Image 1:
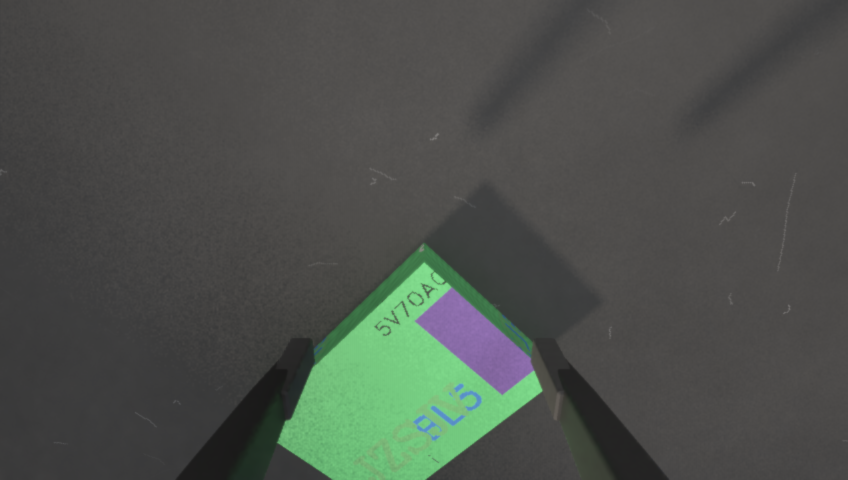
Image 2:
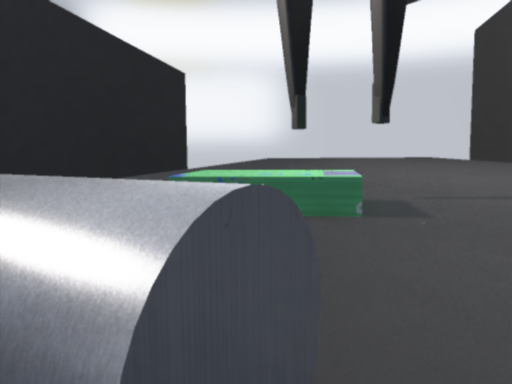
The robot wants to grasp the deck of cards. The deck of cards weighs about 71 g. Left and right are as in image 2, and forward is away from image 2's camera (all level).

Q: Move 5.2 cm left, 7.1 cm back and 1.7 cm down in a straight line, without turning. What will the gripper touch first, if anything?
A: Nothing
